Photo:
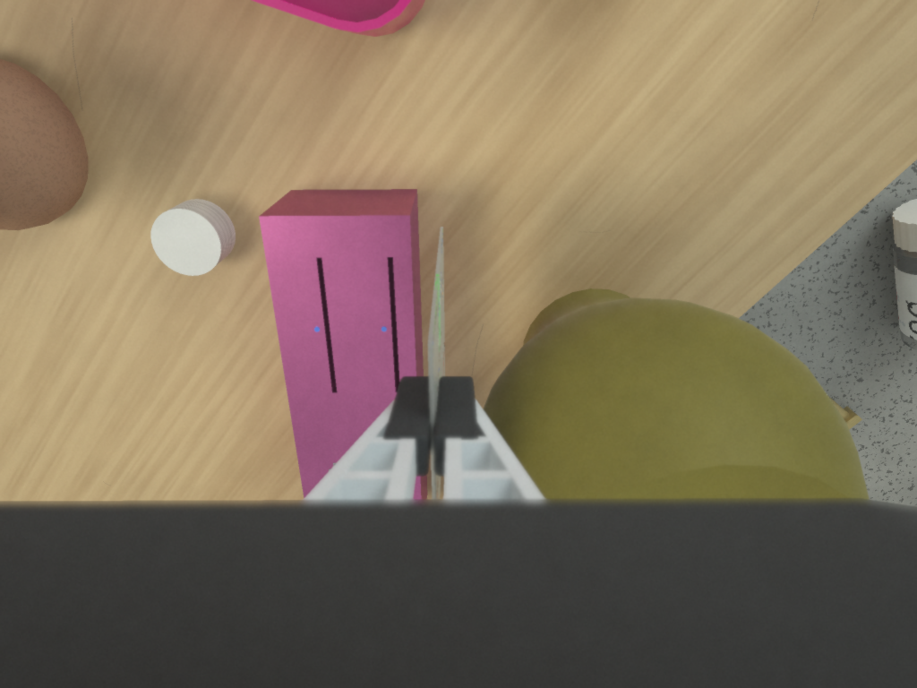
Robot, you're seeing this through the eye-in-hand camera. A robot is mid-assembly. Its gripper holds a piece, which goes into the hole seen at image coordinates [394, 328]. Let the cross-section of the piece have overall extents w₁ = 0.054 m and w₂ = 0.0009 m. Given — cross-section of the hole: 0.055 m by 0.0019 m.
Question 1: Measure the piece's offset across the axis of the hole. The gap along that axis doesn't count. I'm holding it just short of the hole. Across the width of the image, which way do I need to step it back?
To the left.
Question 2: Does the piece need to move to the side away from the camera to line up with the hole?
Yes
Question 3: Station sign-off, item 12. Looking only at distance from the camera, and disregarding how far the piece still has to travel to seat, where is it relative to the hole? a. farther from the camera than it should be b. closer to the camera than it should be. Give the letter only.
b
